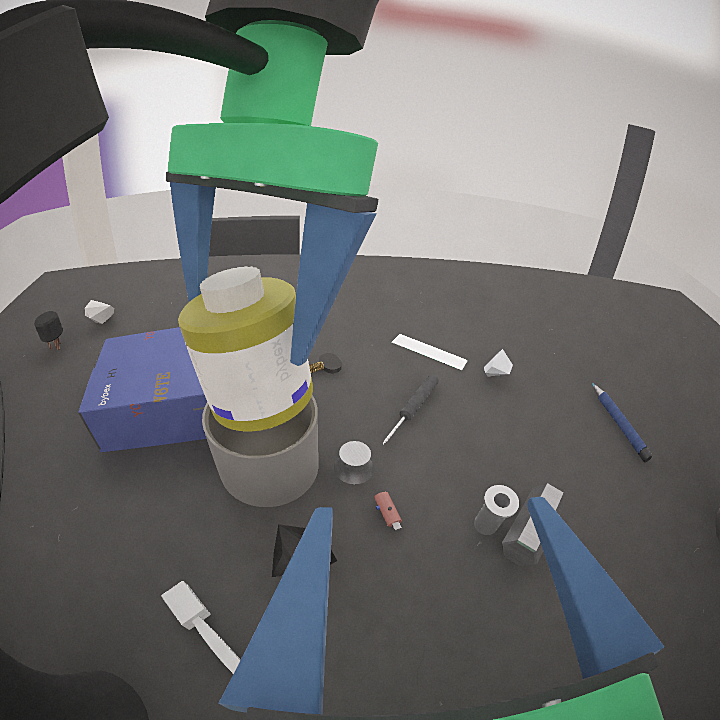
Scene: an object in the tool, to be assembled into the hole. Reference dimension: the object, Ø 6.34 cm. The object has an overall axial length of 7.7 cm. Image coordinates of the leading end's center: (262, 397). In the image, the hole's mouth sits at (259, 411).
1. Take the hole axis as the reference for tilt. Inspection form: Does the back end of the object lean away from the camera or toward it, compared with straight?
The back end leans 7° away from the camera.
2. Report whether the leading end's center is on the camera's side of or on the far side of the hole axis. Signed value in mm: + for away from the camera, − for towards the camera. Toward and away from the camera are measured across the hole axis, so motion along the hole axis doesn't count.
+3.7
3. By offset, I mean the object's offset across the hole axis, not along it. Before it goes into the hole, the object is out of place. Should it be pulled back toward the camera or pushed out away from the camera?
Pulled back
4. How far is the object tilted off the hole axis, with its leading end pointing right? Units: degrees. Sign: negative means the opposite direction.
+7
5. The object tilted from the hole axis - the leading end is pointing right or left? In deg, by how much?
7° right
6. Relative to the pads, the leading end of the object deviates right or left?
Right
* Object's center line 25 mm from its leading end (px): (251, 362)
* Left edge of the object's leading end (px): (215, 408)
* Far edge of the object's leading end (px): (258, 371)
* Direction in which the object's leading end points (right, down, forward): [0.09, 0.83, 0.55]
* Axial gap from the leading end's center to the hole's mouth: 8.0 mm
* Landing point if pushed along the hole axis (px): (263, 406)
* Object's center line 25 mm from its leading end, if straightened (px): (257, 364)
